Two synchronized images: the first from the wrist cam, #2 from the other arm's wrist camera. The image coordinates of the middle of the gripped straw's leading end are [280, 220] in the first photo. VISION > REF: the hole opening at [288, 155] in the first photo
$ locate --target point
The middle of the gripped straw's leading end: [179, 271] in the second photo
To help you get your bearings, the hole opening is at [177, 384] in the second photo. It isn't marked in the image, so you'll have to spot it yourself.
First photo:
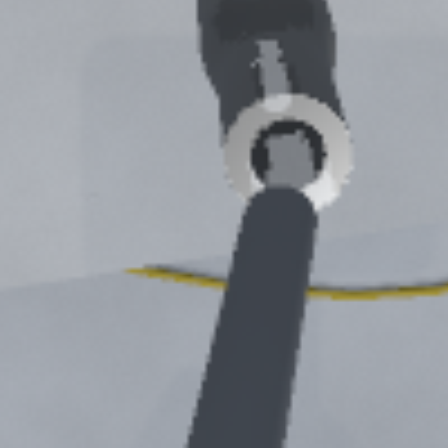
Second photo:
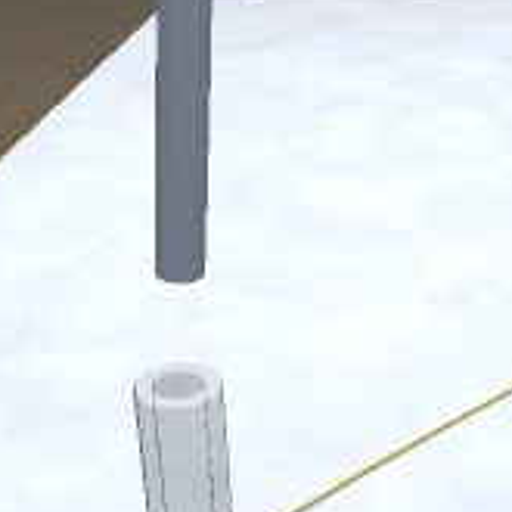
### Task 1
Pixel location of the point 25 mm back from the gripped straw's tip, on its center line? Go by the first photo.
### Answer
[264, 301]
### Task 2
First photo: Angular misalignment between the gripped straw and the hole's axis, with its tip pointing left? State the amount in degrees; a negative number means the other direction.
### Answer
-7
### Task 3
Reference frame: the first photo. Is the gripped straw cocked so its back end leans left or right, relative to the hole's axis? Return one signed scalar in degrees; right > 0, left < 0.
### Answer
-7
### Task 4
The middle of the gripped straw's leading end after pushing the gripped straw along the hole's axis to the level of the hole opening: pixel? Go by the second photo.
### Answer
[190, 385]
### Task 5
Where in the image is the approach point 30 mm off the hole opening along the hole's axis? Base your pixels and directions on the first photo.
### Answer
[302, 236]
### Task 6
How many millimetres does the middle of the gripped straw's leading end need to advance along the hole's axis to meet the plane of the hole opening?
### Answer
22 mm
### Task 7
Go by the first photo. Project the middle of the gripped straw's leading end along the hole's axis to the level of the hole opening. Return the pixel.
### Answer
[271, 162]
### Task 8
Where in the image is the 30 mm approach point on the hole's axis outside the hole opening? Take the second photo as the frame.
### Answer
[162, 227]
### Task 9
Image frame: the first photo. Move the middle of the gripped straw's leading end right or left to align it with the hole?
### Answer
right
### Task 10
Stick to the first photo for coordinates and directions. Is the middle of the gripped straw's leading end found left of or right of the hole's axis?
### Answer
left
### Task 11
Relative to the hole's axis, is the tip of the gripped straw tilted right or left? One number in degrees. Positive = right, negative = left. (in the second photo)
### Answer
-6
